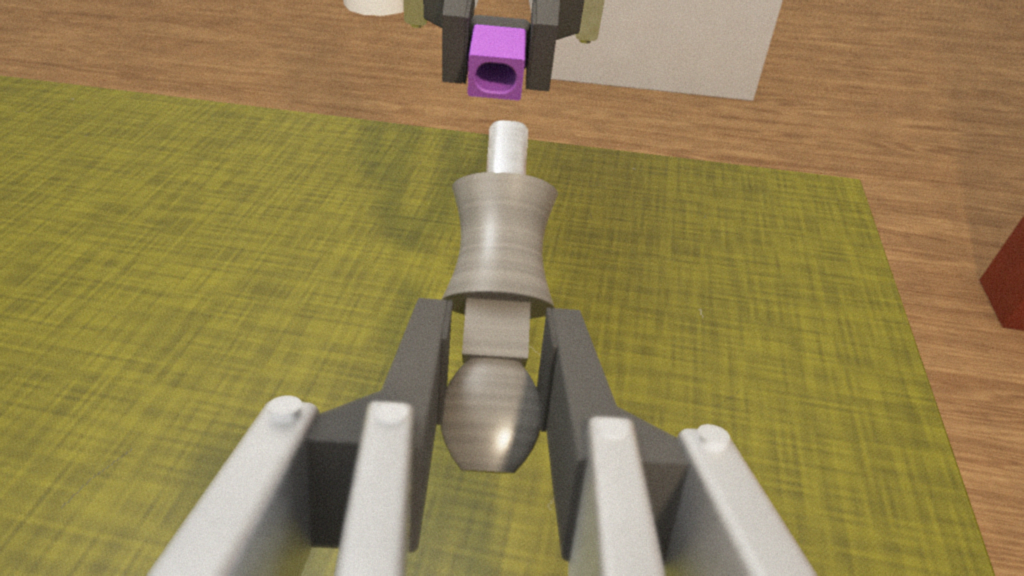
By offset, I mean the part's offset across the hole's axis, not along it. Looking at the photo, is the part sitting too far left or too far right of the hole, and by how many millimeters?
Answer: Too far right, 4.5 mm
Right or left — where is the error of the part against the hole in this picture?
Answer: Right
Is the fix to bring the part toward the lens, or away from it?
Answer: Toward the lens, 2.5 mm.
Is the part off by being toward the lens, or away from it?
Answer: Away from the lens, 2.5 mm.
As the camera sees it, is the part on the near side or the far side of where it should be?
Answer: the far side
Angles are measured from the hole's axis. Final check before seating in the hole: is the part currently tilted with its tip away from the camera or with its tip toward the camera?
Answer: It is tilted with its tip 23° toward the camera.
